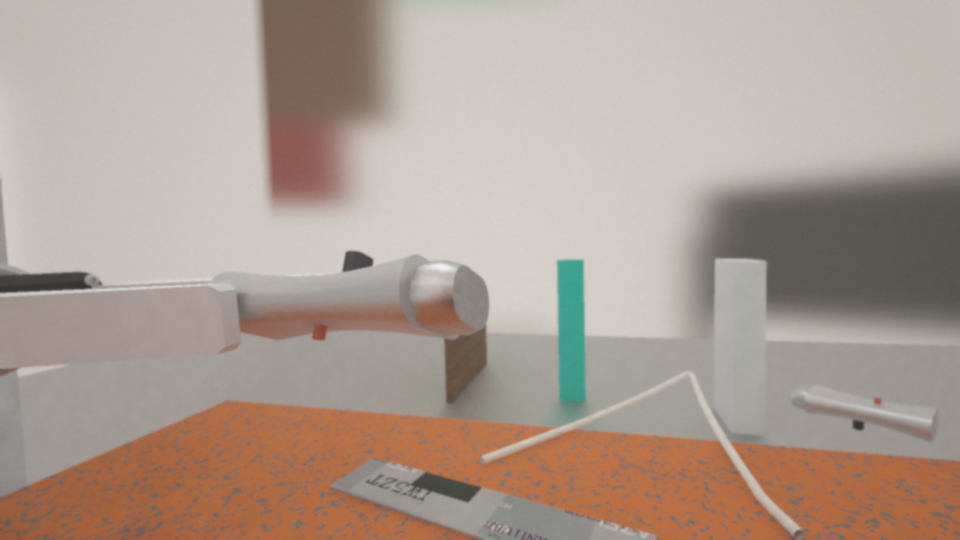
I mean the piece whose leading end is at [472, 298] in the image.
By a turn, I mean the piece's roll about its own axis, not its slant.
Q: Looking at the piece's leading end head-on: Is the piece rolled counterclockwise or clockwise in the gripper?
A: Clockwise
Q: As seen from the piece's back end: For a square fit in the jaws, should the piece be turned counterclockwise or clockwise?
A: Clockwise
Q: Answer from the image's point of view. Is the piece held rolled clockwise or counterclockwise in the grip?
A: Clockwise
